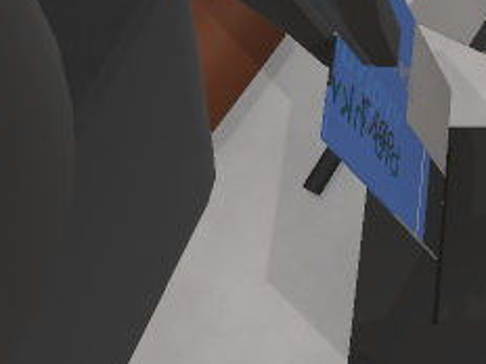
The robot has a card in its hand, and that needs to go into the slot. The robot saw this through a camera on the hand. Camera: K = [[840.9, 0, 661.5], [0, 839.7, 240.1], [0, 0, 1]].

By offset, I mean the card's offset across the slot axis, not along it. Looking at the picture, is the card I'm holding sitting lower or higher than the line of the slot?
higher
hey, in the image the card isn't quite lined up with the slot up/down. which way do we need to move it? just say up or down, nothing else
down
